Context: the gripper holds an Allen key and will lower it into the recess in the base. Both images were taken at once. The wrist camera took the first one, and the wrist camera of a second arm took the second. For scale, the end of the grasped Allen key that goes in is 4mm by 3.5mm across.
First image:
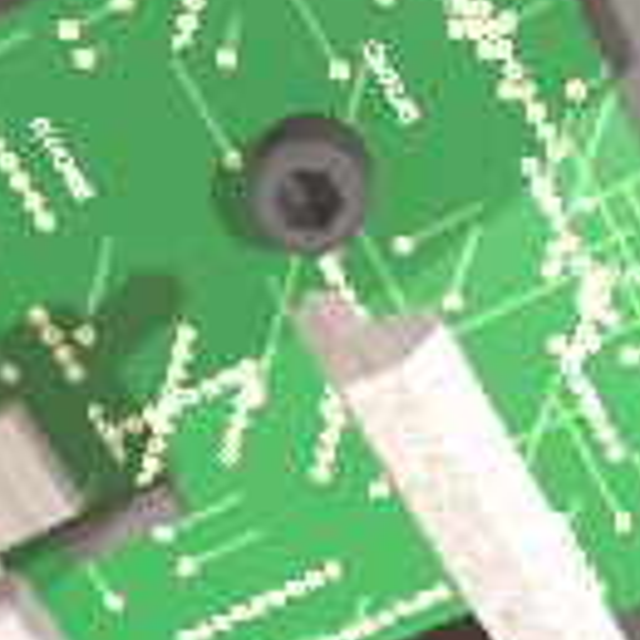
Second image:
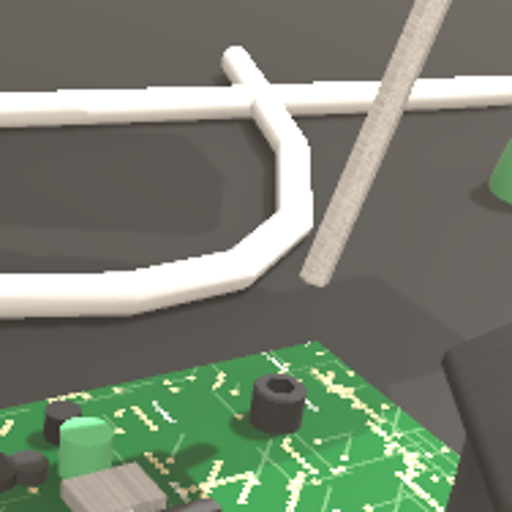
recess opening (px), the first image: (308, 200)
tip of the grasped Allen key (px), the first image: (323, 318)
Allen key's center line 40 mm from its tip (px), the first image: (494, 579)
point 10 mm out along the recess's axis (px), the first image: (298, 257)
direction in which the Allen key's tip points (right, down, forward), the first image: [-0.30, -0.44, 0.85]
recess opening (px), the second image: (280, 385)
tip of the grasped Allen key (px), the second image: (313, 281)
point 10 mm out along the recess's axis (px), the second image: (291, 322)
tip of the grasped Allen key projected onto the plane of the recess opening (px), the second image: (294, 390)
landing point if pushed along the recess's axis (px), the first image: (337, 217)
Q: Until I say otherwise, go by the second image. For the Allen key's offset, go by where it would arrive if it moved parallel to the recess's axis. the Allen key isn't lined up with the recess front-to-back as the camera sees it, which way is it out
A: forward, toward the camera
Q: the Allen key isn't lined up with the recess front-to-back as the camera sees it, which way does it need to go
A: back, away from the camera
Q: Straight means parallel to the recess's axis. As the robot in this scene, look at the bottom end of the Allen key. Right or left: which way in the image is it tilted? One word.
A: left
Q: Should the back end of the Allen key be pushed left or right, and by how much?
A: Left, 13°
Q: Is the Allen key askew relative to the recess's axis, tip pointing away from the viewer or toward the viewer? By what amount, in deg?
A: toward, 7 degrees
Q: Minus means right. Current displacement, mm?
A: -2 mm
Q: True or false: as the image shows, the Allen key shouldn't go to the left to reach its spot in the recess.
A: False
